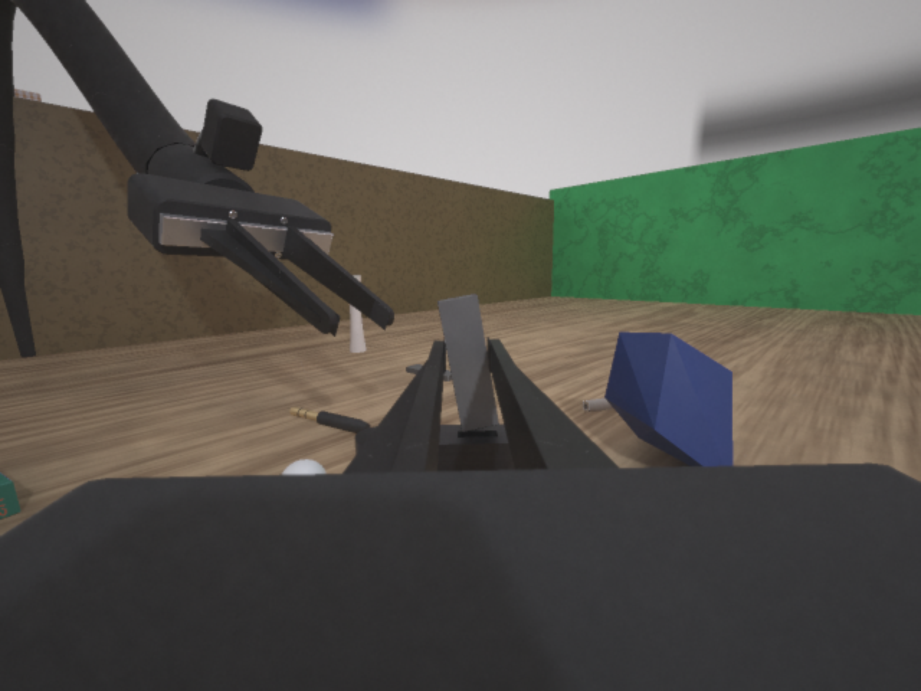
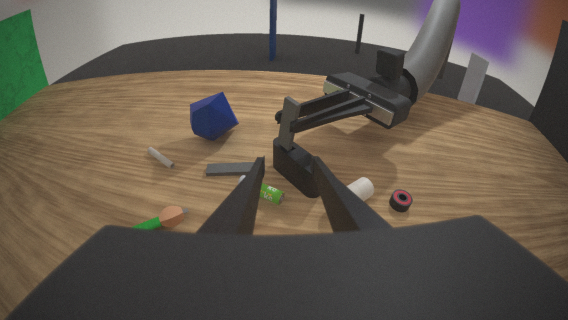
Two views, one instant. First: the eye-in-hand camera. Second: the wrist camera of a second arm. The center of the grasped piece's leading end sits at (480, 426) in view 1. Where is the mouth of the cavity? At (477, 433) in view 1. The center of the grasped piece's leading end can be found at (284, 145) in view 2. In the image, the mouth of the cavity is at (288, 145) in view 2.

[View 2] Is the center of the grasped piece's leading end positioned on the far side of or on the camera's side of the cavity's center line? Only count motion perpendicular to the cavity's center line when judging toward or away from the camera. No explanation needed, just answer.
Camera's side

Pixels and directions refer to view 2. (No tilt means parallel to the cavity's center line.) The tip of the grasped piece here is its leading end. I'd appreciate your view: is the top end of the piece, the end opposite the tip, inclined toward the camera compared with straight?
Yes

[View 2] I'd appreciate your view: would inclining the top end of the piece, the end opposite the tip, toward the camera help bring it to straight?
No

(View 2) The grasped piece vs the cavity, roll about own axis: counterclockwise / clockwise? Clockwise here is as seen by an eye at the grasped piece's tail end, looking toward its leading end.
Counterclockwise

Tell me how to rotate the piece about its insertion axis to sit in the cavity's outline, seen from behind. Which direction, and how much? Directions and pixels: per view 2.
Clockwise, 5 degrees

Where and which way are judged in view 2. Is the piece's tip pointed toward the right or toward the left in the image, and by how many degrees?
Toward the left, 6°
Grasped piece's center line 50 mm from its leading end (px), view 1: (460, 317)
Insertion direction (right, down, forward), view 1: [0.01, 0.98, 0.20]
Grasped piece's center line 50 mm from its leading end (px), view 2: (291, 107)
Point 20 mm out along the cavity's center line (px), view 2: (289, 130)
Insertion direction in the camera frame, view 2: [-0.03, 0.77, 0.64]
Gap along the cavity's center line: 1 mm
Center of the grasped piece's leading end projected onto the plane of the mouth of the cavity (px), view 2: (284, 146)
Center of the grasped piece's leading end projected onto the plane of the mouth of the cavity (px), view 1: (480, 429)

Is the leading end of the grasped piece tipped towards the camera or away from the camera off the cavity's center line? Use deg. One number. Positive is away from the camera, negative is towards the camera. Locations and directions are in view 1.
1

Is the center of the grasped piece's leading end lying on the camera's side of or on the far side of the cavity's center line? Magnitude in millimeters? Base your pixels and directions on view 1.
Far side, 5 mm

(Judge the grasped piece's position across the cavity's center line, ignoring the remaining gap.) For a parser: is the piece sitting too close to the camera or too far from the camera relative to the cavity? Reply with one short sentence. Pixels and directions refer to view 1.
It is too far from the camera.
